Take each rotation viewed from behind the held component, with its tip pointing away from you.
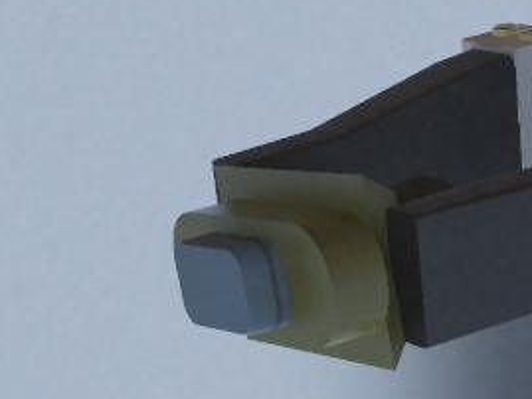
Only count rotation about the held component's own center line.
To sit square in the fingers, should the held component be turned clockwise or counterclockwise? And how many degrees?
counterclockwise, 8°

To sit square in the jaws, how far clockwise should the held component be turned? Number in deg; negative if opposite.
-8
